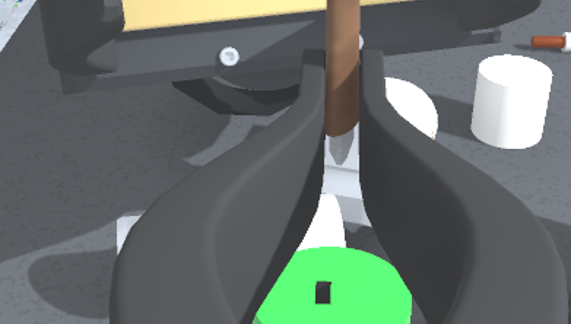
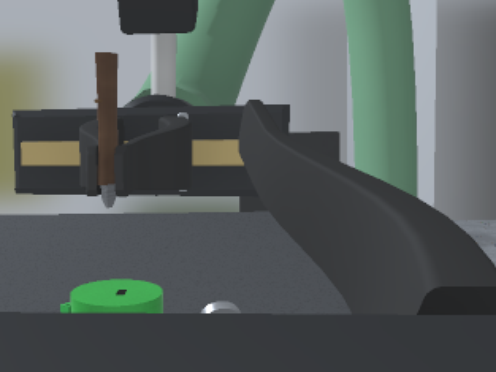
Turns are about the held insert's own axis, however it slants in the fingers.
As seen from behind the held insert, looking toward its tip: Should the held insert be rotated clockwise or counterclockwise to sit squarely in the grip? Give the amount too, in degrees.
22° counterclockwise

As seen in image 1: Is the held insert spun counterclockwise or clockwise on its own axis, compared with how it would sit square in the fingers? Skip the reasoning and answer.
clockwise
